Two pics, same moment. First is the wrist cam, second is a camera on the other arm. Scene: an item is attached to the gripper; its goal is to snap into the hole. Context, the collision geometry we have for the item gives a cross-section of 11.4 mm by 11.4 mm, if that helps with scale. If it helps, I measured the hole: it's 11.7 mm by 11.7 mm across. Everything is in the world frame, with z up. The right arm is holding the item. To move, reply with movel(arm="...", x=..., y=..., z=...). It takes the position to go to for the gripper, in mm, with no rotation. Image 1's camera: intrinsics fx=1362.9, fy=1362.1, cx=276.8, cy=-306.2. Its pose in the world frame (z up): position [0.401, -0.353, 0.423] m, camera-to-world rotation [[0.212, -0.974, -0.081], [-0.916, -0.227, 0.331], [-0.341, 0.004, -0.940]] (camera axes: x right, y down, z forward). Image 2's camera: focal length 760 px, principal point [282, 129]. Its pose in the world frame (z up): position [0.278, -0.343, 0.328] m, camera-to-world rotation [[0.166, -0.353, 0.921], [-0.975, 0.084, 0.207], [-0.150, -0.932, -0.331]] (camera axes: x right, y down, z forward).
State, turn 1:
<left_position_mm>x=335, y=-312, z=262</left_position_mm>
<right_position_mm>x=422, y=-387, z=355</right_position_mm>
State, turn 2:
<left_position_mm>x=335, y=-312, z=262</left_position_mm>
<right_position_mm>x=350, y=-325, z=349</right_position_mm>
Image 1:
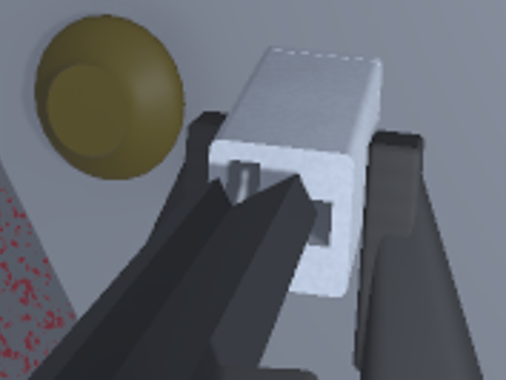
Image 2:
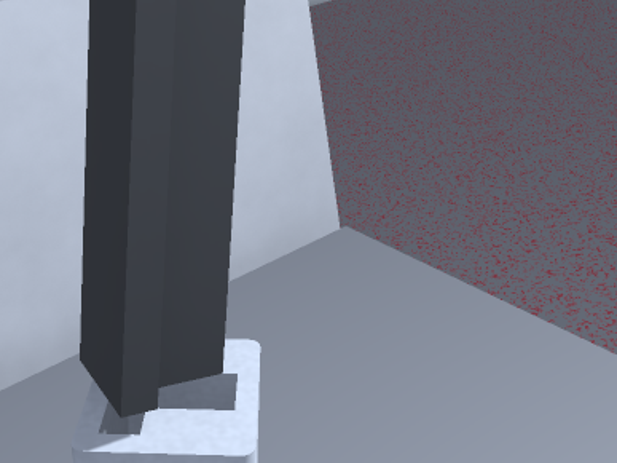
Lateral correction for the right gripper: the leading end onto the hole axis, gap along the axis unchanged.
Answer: movel(arm="right", x=350, y=-327, z=349)
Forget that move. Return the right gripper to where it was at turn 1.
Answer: movel(arm="right", x=422, y=-387, z=355)
